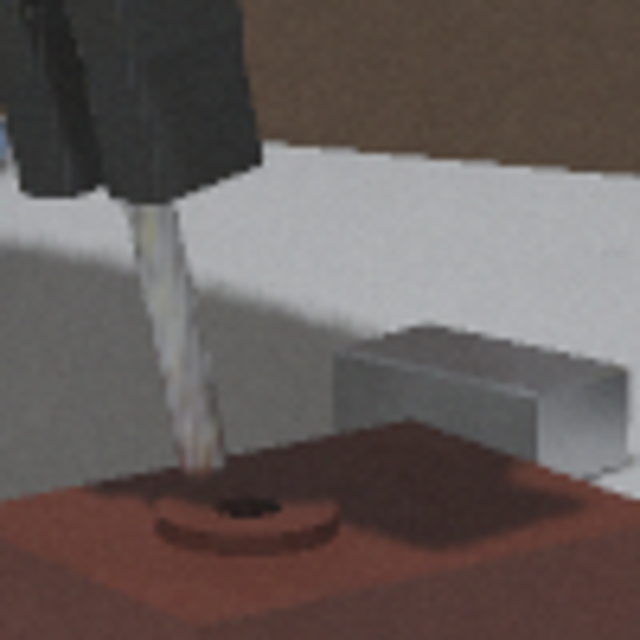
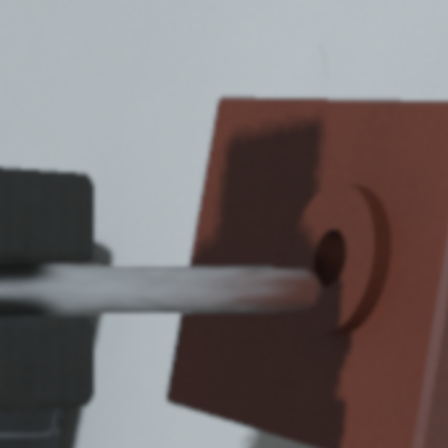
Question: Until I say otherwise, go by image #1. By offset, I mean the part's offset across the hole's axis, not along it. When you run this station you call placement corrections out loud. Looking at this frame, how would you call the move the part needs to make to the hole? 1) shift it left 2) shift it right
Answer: 2
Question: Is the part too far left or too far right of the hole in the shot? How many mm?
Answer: Left, 3 mm
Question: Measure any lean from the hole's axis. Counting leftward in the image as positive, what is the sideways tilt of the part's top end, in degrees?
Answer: 11°
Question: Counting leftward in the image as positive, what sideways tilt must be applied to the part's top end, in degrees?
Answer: -11°
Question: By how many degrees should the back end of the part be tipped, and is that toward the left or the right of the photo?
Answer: 11°, toward the right.
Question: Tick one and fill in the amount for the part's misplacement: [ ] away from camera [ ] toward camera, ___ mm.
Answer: Away from camera, 2 mm
